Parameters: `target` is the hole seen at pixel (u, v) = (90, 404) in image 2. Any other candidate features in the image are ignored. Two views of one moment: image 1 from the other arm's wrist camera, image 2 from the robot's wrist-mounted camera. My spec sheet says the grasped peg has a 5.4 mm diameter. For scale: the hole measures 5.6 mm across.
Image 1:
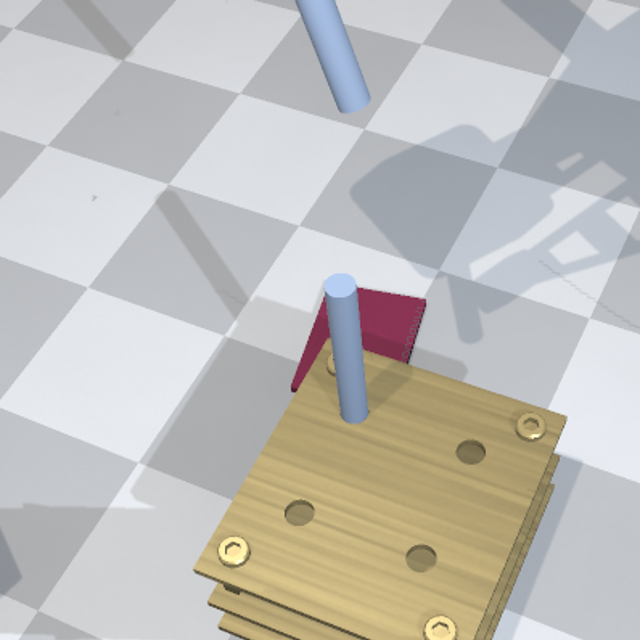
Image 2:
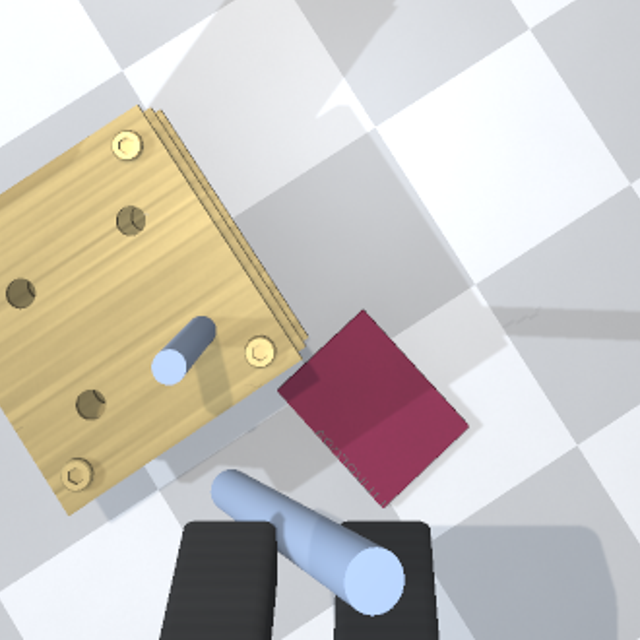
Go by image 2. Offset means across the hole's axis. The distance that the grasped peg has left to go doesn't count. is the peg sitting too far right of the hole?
yes

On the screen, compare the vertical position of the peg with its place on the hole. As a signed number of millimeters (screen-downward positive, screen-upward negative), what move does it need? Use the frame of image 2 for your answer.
+1 mm

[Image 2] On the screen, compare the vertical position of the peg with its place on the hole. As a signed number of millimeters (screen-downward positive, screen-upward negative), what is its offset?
-1 mm

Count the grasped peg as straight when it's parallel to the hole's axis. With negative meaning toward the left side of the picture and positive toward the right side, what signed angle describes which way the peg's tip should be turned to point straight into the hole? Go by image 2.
+17°

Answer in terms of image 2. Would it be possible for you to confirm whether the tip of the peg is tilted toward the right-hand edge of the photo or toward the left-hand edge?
It is tilted toward the left-hand edge.

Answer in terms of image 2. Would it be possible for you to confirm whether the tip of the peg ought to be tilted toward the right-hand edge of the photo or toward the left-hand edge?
It ought to be tilted toward the right-hand edge.

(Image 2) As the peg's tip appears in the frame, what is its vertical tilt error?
Tip tilted down

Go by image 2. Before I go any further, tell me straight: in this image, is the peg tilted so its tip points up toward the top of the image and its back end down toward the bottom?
No

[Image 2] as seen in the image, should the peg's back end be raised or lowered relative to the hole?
it should be lowered.
